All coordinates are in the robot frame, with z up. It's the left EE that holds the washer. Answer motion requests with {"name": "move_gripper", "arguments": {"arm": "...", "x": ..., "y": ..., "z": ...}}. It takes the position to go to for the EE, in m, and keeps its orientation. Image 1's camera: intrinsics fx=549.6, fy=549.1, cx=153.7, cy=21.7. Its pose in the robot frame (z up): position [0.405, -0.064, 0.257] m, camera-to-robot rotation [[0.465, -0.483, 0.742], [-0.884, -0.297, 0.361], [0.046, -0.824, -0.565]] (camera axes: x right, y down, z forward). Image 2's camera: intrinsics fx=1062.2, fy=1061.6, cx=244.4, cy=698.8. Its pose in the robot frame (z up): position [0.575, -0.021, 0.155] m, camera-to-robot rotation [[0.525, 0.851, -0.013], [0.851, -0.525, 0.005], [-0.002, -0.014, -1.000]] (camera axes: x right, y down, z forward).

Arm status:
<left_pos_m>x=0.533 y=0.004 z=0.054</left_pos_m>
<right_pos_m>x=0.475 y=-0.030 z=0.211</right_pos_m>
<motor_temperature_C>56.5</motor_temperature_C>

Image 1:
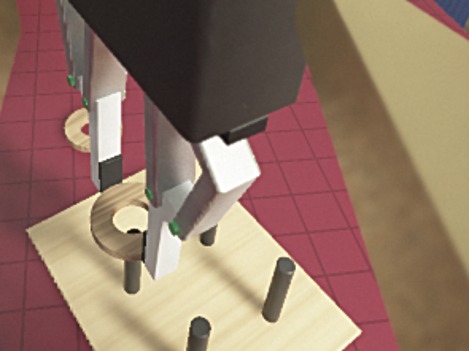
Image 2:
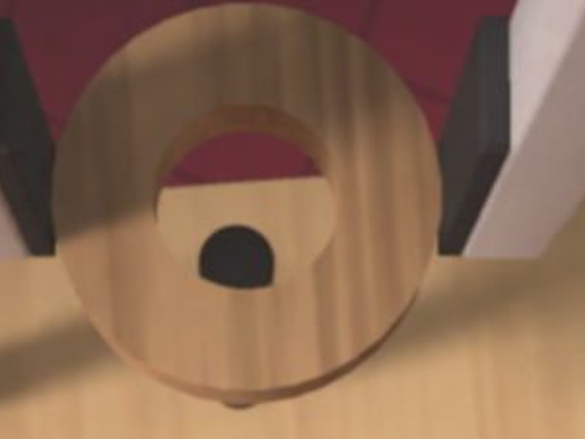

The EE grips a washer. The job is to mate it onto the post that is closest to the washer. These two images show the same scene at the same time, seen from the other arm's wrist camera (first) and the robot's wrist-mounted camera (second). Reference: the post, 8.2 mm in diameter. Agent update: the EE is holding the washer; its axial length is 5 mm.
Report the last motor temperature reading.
56.5 C
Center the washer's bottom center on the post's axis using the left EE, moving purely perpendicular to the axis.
{"name": "move_gripper", "arguments": {"arm": "left", "x": 0.533, "y": 0.003, "z": 0.054}}
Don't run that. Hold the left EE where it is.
{"name": "move_gripper", "arguments": {"arm": "left", "x": 0.533, "y": 0.004, "z": 0.054}}
